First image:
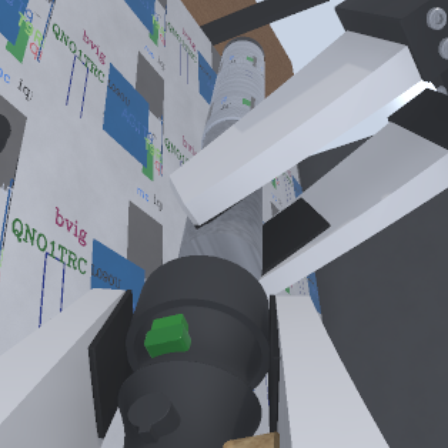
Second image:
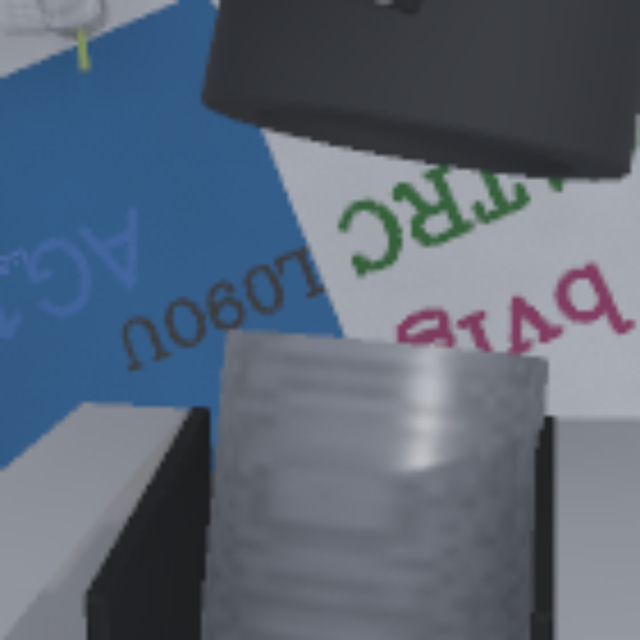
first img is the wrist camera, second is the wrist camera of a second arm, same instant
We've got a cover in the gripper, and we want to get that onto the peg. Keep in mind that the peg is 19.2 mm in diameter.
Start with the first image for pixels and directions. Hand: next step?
Tilt the cover's back end 6 deg further from the camera, pivoting on its leading end. Shift the cover 2.2 mm to the right and 1.2 mm nearer to the camera. Then guide it straight on.
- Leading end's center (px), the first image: (204, 309)
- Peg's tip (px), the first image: (219, 268)
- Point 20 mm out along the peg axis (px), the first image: (212, 330)
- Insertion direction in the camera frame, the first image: [0.01, -0.39, 0.92]
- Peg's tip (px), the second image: (387, 347)
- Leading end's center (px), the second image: (413, 144)
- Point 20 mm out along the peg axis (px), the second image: (415, 22)
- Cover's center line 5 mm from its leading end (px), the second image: (426, 66)
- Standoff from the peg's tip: 12.8 mm
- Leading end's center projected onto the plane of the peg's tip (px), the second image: (396, 349)
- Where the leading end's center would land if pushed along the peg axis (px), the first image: (209, 271)
